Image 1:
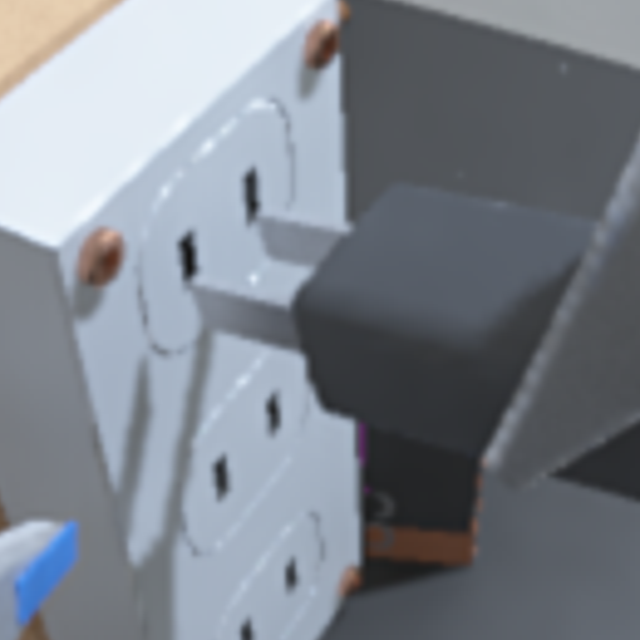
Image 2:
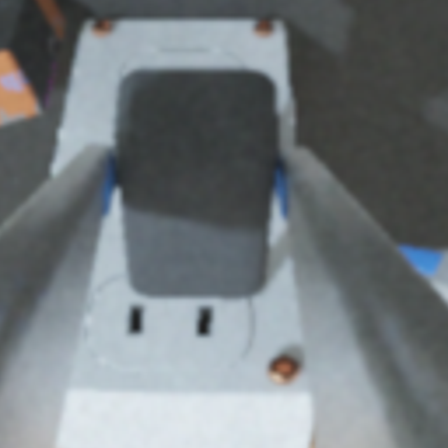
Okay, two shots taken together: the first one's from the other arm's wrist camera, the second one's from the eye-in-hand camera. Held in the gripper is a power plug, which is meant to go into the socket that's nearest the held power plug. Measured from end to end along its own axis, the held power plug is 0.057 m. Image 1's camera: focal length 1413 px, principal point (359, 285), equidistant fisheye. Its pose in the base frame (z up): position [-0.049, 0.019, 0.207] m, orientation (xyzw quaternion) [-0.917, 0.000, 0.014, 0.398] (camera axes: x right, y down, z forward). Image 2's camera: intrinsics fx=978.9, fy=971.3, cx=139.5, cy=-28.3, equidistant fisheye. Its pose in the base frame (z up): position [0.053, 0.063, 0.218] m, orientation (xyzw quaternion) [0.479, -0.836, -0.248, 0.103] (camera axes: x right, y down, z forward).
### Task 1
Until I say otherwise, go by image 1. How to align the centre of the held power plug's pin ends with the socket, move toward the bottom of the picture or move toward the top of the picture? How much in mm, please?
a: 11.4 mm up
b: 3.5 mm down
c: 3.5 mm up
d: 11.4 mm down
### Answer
c
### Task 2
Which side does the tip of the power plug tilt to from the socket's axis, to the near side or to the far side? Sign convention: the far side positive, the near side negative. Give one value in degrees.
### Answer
+8
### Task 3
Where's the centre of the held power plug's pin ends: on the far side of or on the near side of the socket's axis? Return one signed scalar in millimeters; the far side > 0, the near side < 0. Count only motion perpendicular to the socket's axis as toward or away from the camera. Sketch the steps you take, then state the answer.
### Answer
Image 1: tip at (229, 265), socket at (221, 227)
Image 2: tip at (196, 306), socket at (170, 320)
Let g be the gap along the axis, d the offset away from image 1's camera, and s the offset downward in image 1
s ≈ 3.5 mm
In image 1 it looks 2.3 mm out along the axis: 0.88 g + 0.47 d - 0.01 s = 2.3
In image 2 it looks 4.9 mm across the axis (right is positive): -0.62 d + 0.79 s = 4.9
Solving: g = 4.5 mm, d = -3.4 mm
So: -3.4
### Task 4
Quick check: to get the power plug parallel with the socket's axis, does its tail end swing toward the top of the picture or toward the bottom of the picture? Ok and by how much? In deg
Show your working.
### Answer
Tip at (229, 265)
30 mm back along its center line: (473, 323)
If it were straight, that would be at (476, 359)
The difference has a component of 32.6 px toward the top of the picture
At about 10.0 px/mm, that's 32.6 / 10.0 = 3.3 mm
Its tail end leans asin(3.3 / 30) = 6° that way, so its tip points toward the bottom of the picture
So: 6° down
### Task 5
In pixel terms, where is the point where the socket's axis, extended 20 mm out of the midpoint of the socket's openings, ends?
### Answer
(375, 284)
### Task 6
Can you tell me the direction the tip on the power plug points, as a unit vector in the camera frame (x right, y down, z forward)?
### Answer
[-0.85, -0.20, 0.49]
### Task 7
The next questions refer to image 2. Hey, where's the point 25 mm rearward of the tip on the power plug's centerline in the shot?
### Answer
(197, 230)
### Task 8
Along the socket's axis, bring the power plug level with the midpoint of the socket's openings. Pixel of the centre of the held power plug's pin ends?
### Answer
(196, 321)
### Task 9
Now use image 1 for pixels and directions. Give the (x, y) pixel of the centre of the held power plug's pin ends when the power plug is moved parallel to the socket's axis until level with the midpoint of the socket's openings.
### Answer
(196, 252)
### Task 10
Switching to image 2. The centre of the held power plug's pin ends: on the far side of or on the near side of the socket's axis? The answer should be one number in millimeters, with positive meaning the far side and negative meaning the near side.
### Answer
-0.4
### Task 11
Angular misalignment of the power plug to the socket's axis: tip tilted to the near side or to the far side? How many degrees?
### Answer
10° to the far side
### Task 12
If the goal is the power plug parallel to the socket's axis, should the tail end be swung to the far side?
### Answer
yes
